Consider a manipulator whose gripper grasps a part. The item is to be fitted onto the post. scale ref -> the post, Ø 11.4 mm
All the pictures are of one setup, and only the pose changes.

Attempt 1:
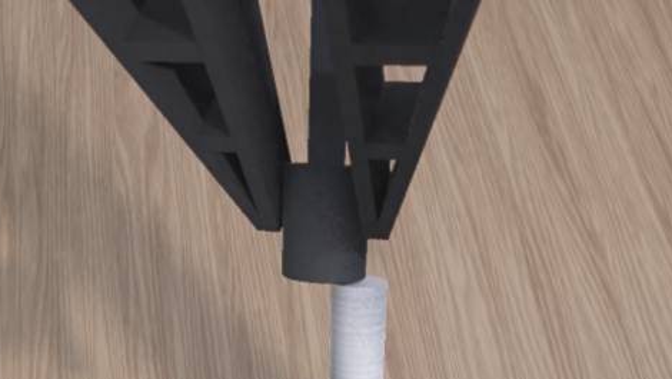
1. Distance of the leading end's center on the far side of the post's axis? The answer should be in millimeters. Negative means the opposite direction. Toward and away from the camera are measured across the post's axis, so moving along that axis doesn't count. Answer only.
1.6
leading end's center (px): x=323, y=276
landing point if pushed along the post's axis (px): x=323, y=278

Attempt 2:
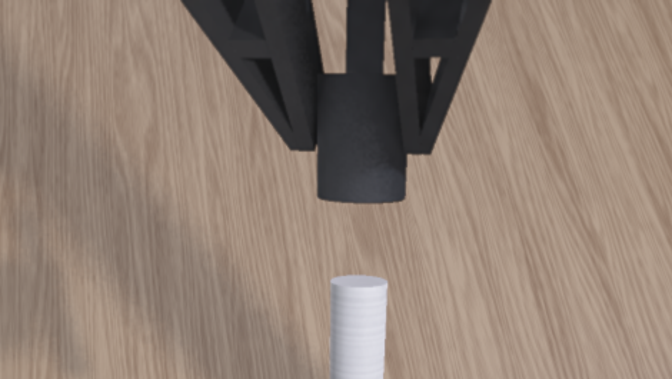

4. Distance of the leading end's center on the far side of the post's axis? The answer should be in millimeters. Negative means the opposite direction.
0.0
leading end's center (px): x=361, y=198
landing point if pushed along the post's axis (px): x=358, y=281

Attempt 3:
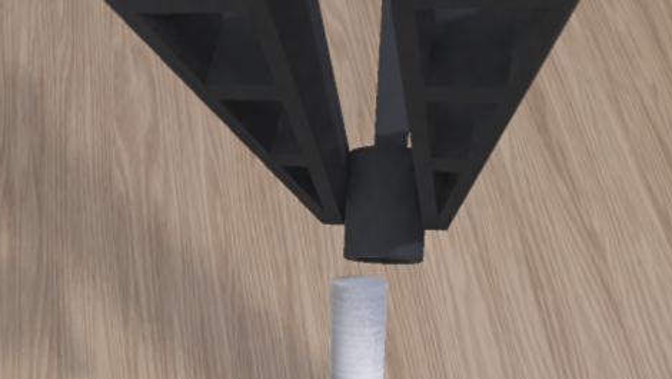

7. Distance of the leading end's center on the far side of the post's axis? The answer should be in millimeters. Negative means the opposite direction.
9.6
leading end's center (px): x=383, y=260
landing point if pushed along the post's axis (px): x=382, y=272

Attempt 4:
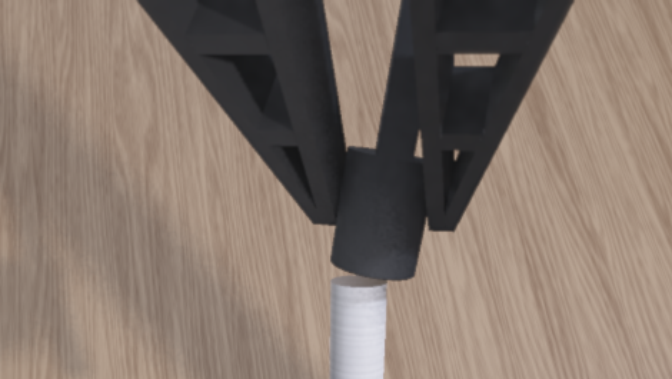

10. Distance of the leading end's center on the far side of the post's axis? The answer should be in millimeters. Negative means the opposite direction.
-1.5
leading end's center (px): x=372, y=268
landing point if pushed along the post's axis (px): x=371, y=283

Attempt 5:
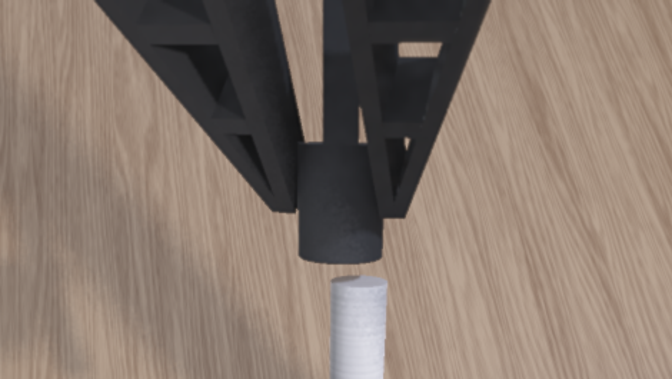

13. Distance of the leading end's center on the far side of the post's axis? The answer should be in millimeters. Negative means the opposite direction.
2.5
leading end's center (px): x=340, y=256
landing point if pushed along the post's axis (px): x=339, y=278
